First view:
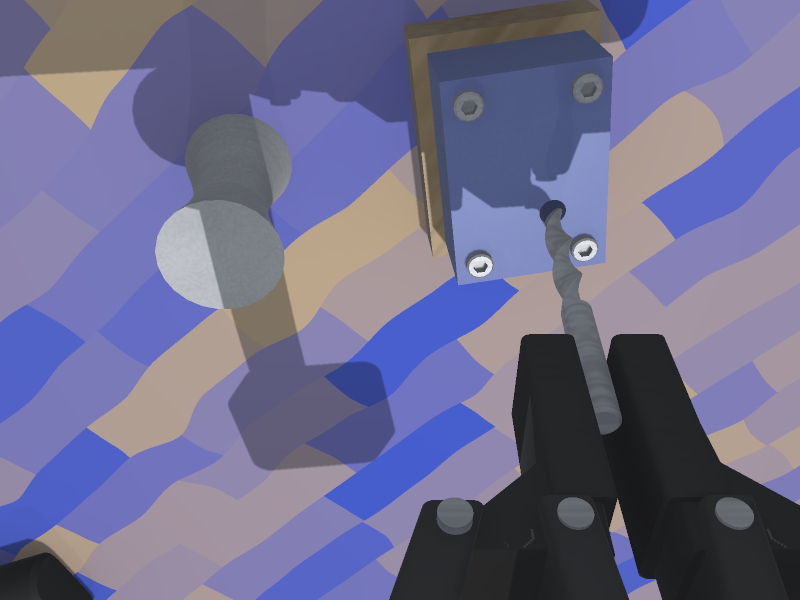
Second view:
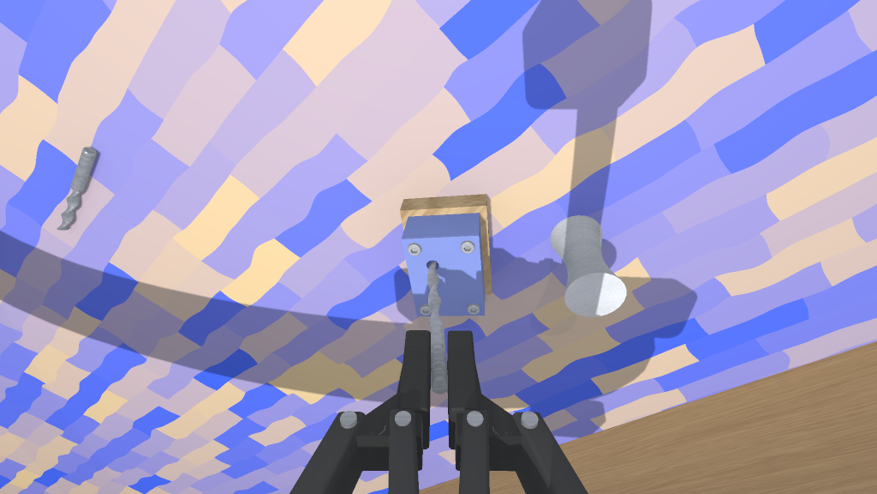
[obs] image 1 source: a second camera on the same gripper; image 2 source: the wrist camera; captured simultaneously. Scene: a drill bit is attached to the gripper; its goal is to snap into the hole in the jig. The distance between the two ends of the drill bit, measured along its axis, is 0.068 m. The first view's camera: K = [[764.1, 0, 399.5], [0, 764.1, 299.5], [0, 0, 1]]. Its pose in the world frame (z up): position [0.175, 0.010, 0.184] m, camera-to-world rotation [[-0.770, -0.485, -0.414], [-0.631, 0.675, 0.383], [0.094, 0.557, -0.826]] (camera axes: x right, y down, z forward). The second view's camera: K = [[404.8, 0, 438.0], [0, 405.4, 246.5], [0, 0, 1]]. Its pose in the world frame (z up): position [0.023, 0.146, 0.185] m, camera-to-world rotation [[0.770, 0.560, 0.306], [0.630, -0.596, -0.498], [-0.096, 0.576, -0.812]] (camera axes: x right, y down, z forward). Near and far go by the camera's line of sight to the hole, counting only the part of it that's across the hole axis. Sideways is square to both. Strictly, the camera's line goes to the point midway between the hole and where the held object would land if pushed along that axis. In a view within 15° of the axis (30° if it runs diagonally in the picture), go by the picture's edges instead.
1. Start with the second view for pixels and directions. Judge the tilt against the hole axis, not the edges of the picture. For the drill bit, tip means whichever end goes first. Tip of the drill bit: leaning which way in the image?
Left
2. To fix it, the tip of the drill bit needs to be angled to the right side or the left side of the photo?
It needs to be angled to the right side.
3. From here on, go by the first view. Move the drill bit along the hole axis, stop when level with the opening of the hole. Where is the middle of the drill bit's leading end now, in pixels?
[551, 215]
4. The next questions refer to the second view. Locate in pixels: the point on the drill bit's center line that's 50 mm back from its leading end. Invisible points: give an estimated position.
[437, 348]
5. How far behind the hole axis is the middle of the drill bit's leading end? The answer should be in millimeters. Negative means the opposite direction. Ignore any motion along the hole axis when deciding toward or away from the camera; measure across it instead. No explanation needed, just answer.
-1
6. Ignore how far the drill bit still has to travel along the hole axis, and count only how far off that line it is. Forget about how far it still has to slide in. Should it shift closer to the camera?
No
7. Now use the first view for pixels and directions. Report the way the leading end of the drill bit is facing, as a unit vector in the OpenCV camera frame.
[0.05, -0.55, 0.83]
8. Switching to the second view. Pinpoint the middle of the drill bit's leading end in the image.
[432, 265]
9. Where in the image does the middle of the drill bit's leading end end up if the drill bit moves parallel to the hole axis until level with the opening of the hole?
[432, 264]
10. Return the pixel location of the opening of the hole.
[432, 265]
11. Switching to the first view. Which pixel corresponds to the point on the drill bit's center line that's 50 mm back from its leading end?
[586, 351]
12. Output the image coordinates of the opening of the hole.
[552, 212]
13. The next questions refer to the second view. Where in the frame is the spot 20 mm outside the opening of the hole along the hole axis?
[427, 293]
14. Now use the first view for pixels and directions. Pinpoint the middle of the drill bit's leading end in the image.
[553, 217]
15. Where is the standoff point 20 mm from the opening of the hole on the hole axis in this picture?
[577, 256]
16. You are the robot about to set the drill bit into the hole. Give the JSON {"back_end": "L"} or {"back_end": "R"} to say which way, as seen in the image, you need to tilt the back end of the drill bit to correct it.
{"back_end": "R"}
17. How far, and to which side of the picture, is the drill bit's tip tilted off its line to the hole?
7° to the right
